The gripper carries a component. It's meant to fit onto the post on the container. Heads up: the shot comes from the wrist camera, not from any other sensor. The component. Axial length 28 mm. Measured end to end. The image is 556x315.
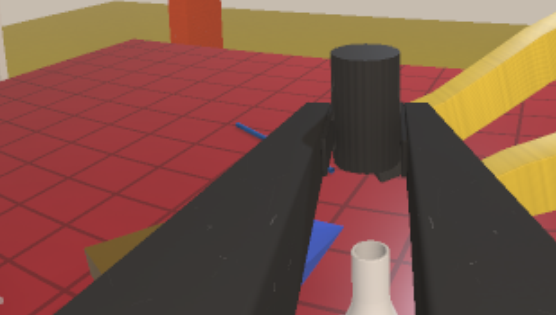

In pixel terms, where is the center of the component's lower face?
(366, 159)
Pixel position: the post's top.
(370, 250)
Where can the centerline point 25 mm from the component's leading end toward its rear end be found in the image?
(365, 64)
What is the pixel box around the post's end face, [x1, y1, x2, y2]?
[351, 240, 389, 261]
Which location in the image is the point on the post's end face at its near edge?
(370, 261)
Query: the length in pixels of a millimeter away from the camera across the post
2.0
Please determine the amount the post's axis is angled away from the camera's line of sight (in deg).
56°
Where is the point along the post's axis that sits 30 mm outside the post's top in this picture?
(369, 151)
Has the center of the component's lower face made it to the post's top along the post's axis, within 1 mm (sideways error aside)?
no
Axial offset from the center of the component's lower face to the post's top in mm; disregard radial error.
28.1 mm
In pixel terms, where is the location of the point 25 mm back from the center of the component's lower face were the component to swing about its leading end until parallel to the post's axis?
(365, 63)
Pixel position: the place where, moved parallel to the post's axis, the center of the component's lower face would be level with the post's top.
(367, 251)
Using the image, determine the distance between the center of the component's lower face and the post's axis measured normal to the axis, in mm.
0.9 mm
